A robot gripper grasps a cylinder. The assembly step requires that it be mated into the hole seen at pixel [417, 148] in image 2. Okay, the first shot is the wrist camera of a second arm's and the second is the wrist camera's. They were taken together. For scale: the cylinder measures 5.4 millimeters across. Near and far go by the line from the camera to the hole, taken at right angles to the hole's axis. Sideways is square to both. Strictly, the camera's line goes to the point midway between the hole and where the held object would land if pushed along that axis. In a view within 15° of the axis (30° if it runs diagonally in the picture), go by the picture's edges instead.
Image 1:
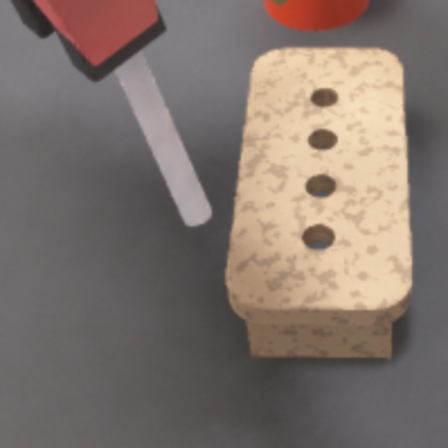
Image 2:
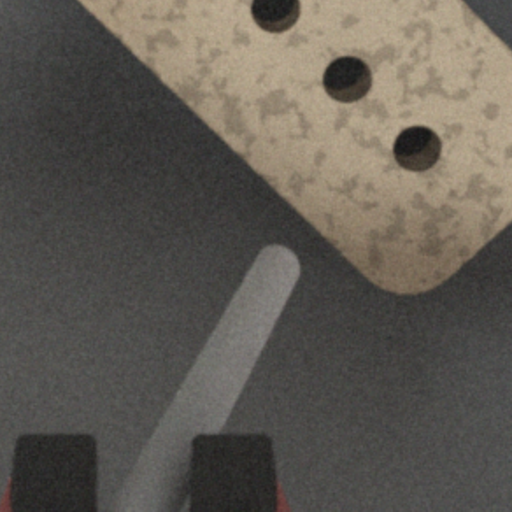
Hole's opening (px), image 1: (318, 237)
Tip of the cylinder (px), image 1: (199, 218)
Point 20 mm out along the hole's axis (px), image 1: (314, 160)
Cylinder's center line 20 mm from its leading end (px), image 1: (158, 127)
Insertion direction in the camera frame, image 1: [0.05, 0.72, 0.69]
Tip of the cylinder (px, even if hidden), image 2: (279, 263)
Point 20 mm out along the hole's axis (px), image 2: (462, 220)
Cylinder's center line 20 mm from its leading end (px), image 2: (231, 352)
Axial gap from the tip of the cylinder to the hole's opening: 2.3 mm
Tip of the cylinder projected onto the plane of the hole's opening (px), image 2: (277, 255)
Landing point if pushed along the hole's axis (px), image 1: (200, 226)

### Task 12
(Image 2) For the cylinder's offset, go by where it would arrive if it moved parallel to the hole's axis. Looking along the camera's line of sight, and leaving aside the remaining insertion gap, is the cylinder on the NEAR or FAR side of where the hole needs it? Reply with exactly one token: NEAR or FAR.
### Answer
FAR

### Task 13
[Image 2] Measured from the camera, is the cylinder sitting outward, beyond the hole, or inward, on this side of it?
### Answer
Outward

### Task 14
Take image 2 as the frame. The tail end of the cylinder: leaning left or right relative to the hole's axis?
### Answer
Left

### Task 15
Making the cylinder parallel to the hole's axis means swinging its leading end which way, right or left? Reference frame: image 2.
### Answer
Left
